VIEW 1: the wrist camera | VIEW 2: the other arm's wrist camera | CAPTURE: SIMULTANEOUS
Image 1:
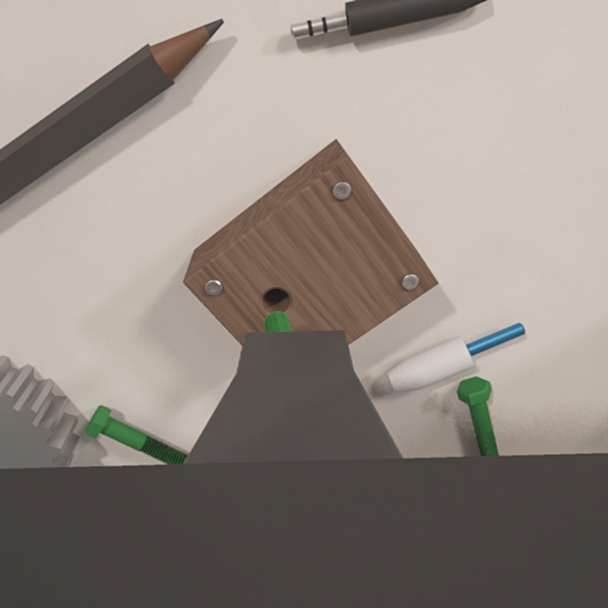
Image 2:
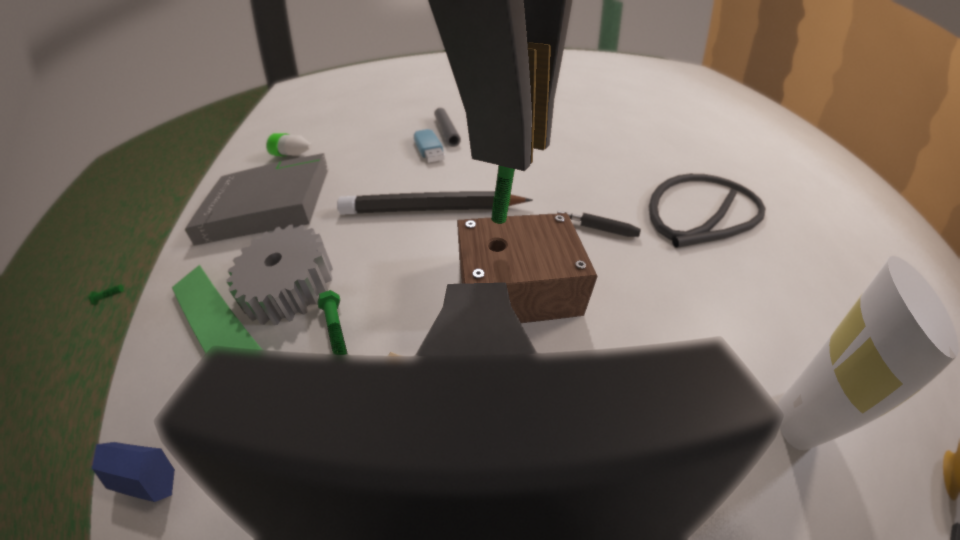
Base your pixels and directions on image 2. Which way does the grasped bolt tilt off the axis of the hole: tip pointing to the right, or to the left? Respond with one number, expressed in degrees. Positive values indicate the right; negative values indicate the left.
-5.3
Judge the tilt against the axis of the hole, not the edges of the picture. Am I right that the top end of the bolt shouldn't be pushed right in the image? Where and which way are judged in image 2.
Yes
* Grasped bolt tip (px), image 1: [276, 322]
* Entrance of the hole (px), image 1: [276, 302]
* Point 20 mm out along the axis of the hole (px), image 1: [277, 340]
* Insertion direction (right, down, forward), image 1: [-0.04, -0.42, 0.91]
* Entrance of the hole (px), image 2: [497, 244]
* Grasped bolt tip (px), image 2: [498, 219]
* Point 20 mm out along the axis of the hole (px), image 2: [498, 202]
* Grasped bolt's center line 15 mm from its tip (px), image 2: [503, 186]
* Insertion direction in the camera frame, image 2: [0.00, 0.70, 0.71]
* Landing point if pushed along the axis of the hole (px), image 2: [497, 243]
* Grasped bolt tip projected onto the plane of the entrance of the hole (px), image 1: [276, 301]
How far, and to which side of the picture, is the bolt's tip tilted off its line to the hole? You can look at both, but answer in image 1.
4.9° to the left
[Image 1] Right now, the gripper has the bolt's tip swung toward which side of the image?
Left
